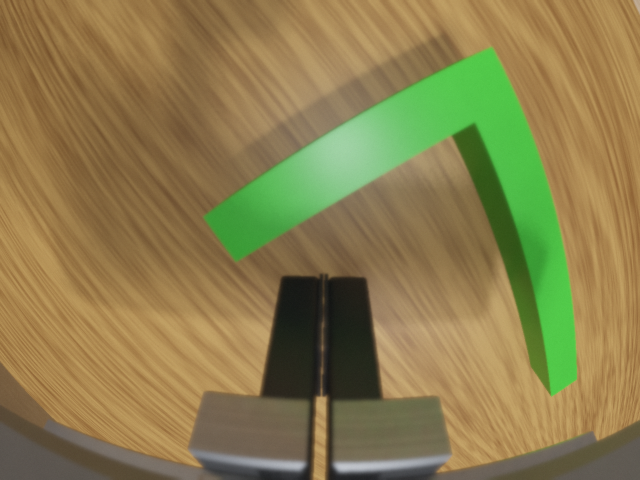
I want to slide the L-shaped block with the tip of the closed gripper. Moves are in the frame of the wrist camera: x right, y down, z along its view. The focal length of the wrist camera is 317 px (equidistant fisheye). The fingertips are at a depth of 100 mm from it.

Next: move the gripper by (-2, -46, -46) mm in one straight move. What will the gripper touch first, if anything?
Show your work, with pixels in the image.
Path of the gripper's tip: (323, 302) to (317, 100)
Height above the table: 6 mm to 33 mm
After 18 mm, a finger hits the L-shaped block at (275, 233).
Answer: The L-shaped block

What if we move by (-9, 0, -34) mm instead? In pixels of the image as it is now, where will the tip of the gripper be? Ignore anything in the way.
(283, 333)

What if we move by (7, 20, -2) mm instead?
(345, 363)
